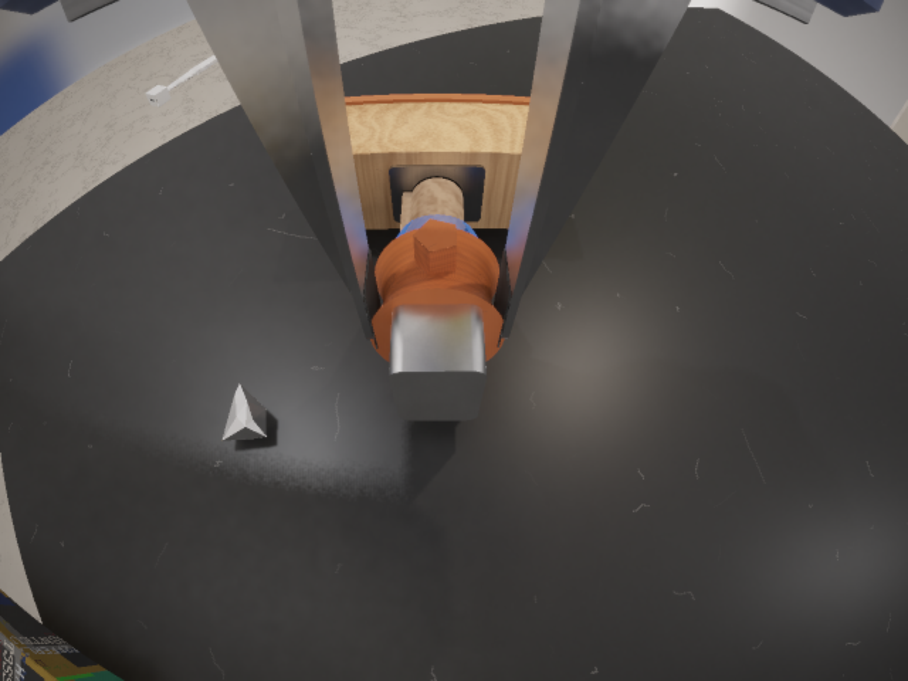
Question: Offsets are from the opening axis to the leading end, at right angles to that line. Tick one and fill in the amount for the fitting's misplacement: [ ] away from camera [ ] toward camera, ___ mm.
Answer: Toward camera, 1.4 mm
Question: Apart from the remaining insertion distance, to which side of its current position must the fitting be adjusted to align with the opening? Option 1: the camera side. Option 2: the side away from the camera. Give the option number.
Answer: 2
